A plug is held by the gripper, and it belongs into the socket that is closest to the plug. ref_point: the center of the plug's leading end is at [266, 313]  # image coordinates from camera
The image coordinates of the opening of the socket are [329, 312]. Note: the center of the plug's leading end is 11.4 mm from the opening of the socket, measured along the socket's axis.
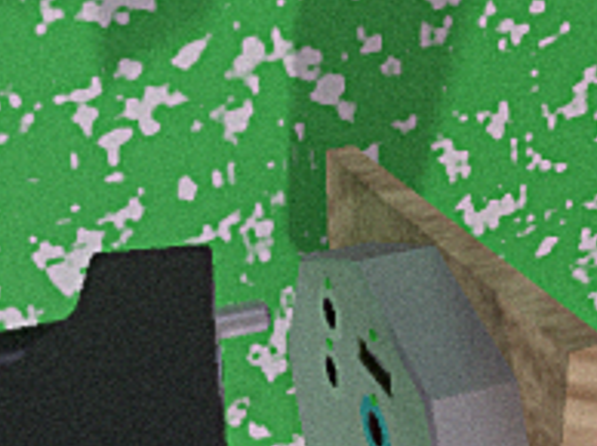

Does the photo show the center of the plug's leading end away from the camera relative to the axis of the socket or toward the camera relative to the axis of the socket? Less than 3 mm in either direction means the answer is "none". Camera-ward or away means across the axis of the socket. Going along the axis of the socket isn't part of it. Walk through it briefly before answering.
Leading end at [266, 313], socket at [329, 312]
Gap along the axis ≈ 11.4 mm
Pushed straight in, it lands at [329, 300]
Its miss has a component of 2.6 px toward the camera
Scale that way ≈ 1.85 px/mm
Offset = 2.6 / 1.85 = 1.4 mm
So: none
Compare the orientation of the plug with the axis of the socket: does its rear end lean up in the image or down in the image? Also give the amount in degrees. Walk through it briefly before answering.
Leading end at [266, 313]
10 mm back along its center line: [210, 324]
If it were straight, that would be at [210, 325]
The difference has a component of 1.1 px up in the image
At about 6.02 px/mm, that's 1.1 / 6.02 = 0.2 mm
Its rear end leans asin(0.2 / 10) = 1° that way, so its leading end points down in the image
So: up, 1°
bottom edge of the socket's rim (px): [333, 328]
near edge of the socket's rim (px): [334, 311]
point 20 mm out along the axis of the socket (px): [219, 336]
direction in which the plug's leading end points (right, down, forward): [0.96, -0.16, 0.22]
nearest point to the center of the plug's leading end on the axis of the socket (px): [267, 326]
